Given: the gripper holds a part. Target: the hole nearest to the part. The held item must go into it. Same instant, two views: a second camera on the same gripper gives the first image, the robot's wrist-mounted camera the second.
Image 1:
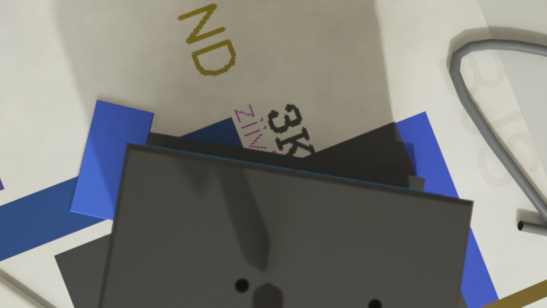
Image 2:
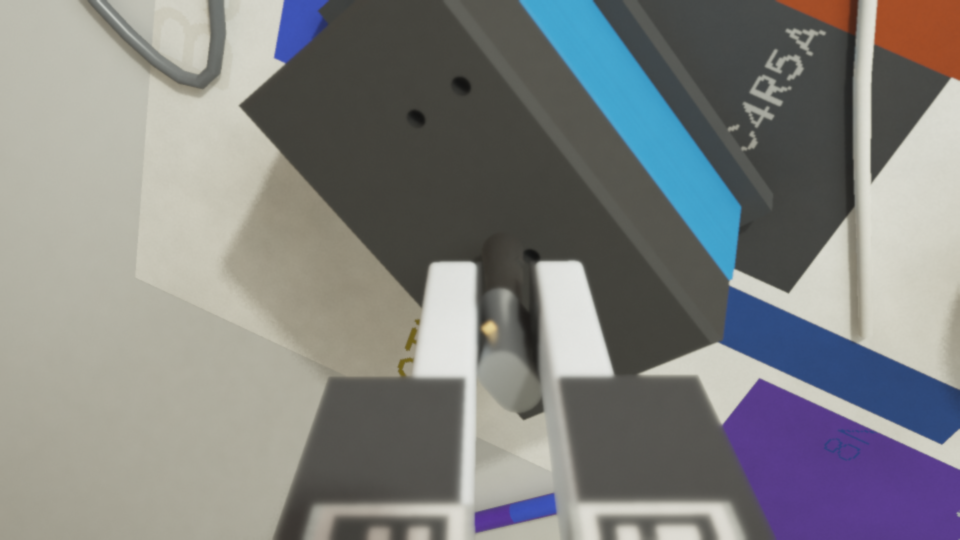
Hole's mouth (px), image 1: (242,285)
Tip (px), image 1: (268,288)
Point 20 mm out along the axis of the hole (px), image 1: (241,304)
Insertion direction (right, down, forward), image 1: [-0.06, 0.02, 1.00]
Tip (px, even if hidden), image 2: (502,244)
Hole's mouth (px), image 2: (531,256)
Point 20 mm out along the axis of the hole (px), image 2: (508,307)
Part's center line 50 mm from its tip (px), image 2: (507,341)
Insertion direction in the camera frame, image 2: [0.29, -0.56, 0.78]
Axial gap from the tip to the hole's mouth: 4 mm
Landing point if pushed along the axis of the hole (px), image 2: (506,235)
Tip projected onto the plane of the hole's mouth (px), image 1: (267,285)
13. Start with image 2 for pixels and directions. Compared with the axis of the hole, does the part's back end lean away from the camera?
No
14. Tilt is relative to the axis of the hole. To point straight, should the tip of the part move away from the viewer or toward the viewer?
toward
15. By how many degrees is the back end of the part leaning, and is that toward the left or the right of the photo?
10°, toward the right.
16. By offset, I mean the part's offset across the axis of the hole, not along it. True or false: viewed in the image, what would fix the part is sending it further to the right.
True
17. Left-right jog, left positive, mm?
-7 mm
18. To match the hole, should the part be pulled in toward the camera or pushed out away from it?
Pushed out
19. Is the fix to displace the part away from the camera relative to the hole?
Yes
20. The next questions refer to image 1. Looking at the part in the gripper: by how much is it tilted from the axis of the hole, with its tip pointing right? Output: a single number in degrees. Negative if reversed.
3
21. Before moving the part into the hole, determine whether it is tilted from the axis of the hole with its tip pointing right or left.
Right
